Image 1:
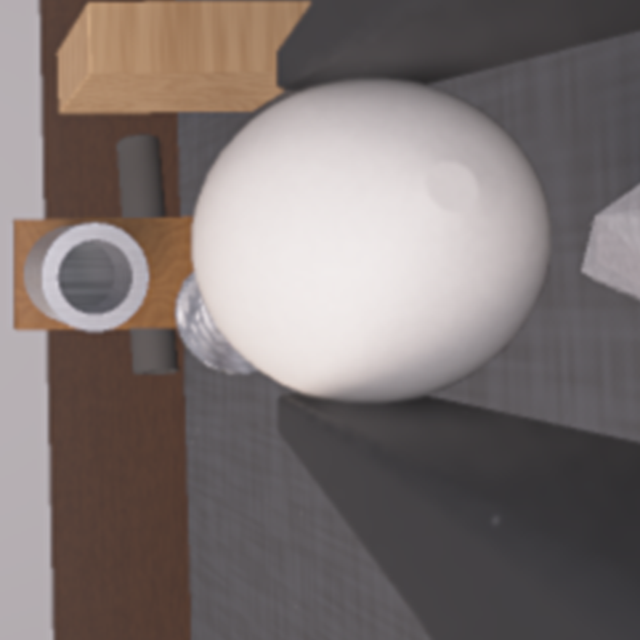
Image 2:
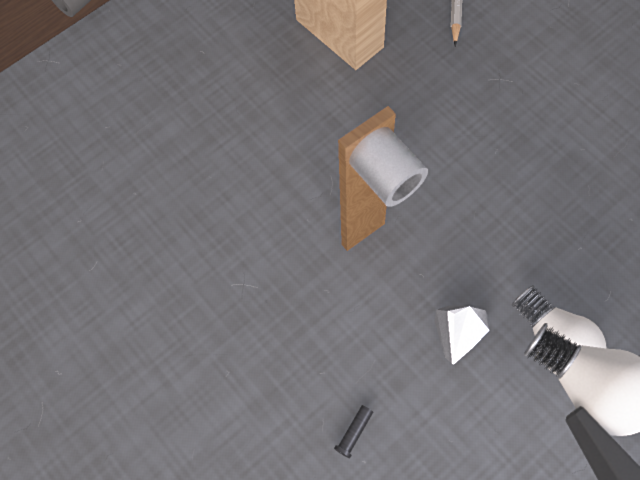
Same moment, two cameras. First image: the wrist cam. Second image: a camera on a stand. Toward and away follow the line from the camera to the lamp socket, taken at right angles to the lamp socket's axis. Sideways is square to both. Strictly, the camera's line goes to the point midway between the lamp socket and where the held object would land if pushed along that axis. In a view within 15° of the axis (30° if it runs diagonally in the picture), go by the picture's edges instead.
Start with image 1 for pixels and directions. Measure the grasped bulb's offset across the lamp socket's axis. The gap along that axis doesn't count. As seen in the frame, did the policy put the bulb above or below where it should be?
Below
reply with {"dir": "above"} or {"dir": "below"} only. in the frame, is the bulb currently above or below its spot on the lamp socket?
{"dir": "below"}
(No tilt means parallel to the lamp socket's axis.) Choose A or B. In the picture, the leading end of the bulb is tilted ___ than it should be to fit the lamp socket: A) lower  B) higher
A
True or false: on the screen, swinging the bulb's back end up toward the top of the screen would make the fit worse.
True
